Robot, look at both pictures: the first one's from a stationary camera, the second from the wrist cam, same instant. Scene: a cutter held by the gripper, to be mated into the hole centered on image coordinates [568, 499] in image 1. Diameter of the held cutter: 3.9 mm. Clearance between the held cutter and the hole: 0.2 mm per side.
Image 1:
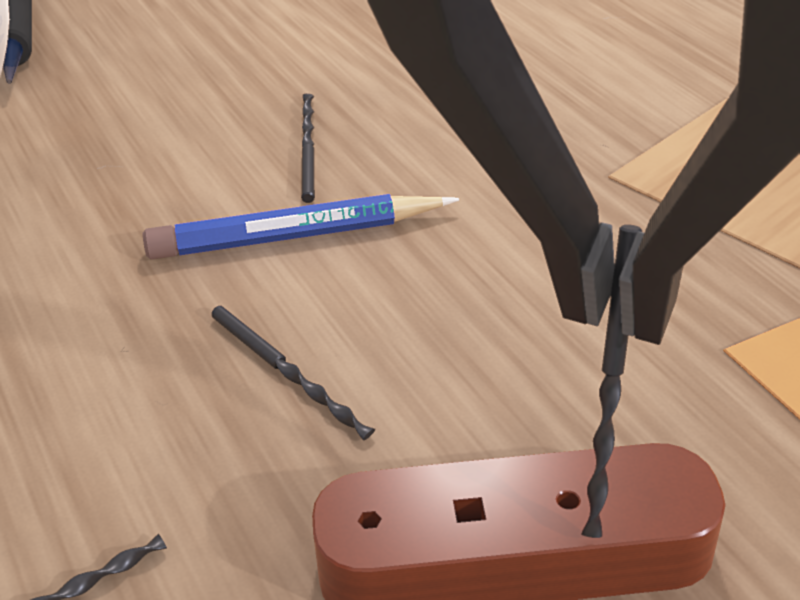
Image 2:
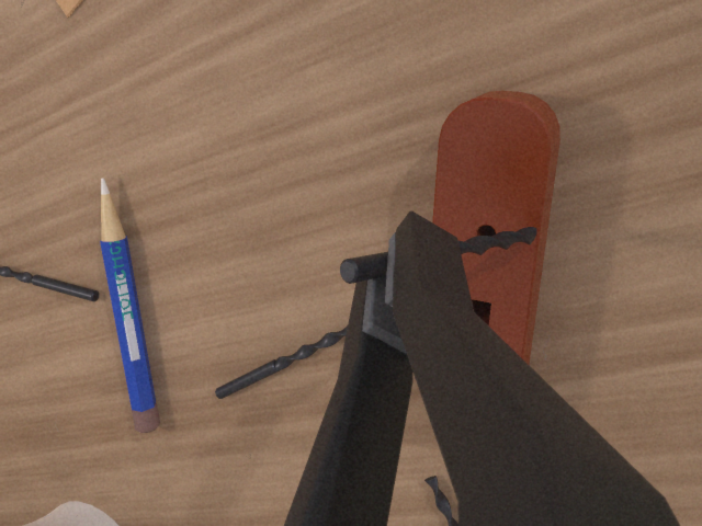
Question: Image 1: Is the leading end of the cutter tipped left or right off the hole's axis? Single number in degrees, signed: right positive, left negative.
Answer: -0.7

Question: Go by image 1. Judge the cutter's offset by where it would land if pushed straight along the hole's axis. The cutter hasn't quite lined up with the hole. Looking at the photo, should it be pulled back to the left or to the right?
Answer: It should be pulled back to the left.

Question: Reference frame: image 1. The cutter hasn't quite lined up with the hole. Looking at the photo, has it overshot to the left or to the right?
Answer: It has overshot to the right.

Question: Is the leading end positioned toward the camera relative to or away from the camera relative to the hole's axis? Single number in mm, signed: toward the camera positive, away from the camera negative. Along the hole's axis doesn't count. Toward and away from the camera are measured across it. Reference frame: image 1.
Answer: 9.2

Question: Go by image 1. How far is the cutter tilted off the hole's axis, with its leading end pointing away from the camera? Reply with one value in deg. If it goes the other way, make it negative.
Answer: -21.2

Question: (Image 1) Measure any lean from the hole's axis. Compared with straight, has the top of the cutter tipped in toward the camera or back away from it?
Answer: It has tipped 21.2 degrees back away from the camera.
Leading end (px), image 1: (591, 535)
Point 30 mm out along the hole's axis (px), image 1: (579, 387)
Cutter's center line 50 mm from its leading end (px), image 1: (624, 275)
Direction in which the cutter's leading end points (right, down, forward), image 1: [-0.06, 0.94, 0.33]
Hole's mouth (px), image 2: (486, 234)
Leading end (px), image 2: (532, 235)
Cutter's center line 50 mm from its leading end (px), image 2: (383, 264)
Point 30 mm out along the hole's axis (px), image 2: (450, 279)
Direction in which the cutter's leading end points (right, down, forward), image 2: [0.67, -0.13, 0.73]
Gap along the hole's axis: 1.8 mm
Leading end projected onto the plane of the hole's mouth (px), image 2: (533, 232)
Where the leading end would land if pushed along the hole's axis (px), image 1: (590, 541)

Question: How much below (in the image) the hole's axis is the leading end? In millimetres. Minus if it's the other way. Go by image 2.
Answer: -1.6
